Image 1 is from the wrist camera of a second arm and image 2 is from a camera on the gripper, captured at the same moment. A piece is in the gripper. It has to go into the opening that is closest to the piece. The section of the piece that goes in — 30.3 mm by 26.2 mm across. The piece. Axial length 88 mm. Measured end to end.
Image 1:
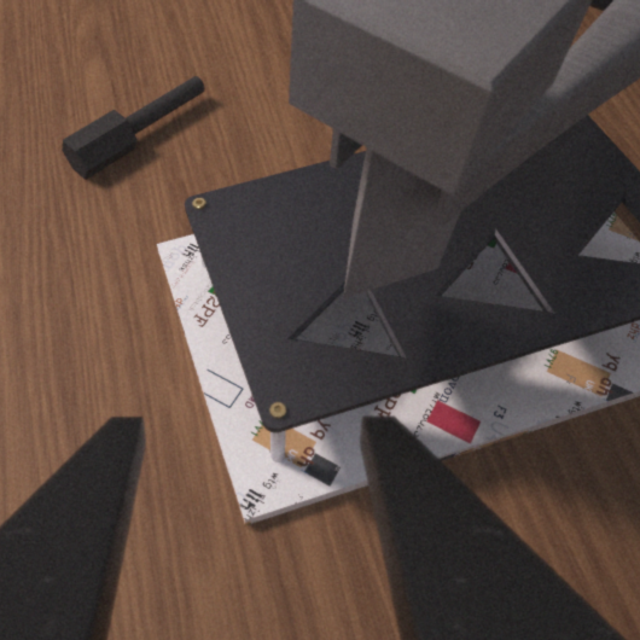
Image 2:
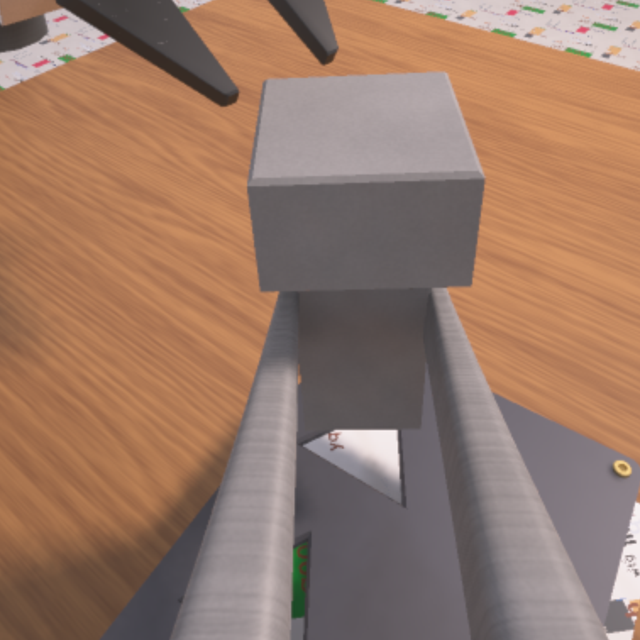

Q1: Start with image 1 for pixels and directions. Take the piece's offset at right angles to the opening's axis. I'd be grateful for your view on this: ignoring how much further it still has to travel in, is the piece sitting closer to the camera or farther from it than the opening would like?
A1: farther

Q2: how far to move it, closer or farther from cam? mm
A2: closer, 3.3 mm

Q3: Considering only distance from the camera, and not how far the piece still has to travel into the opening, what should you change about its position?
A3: Move it closer to the camera

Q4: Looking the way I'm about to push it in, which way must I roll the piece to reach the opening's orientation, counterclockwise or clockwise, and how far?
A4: Clockwise, 32°.

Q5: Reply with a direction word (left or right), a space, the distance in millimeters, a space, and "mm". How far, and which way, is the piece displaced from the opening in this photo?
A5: right 4.9 mm

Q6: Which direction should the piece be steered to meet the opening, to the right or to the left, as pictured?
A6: It should be steered to the left.

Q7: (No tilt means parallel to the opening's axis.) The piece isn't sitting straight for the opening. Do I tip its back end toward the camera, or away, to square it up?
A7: Away

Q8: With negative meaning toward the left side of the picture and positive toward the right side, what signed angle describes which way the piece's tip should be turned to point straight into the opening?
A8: +2°
